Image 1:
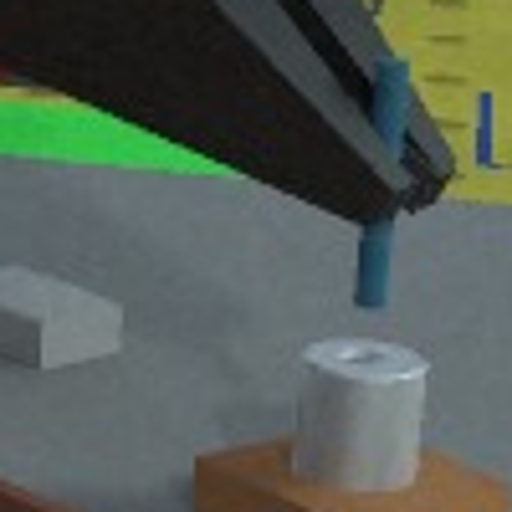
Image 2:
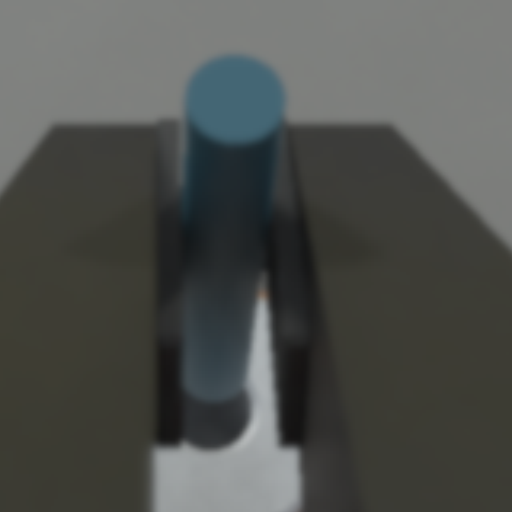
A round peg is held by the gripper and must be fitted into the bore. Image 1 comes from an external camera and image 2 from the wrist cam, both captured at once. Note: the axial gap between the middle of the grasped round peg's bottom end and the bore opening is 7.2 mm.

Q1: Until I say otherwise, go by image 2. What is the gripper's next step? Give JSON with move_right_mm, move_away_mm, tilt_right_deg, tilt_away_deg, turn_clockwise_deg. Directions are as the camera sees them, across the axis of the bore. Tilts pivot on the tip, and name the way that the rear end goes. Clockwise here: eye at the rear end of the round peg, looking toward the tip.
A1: {"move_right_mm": 0.0, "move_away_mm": 0.0, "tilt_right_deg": 0, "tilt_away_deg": 0, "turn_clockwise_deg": 0}
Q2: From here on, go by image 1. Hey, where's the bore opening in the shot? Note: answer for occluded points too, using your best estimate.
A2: [364, 357]
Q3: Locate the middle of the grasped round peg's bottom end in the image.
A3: [369, 304]
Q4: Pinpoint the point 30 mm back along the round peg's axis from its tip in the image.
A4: [392, 73]
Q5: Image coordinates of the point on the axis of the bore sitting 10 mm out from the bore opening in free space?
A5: [372, 283]
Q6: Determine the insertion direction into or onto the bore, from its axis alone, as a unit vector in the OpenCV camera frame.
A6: [-0.05, 0.91, 0.40]
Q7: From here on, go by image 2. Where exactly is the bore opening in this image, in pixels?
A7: [210, 407]
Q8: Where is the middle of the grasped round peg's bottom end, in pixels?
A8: [213, 367]
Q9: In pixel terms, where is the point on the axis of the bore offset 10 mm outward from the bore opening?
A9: [215, 348]
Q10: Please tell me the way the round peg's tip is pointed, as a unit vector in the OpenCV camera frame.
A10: [0.00, 0.47, 0.88]
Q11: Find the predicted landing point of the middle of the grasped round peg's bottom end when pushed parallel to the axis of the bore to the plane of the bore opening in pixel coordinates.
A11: [210, 408]
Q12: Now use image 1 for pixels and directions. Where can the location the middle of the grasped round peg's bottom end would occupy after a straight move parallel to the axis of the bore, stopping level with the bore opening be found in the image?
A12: [364, 357]
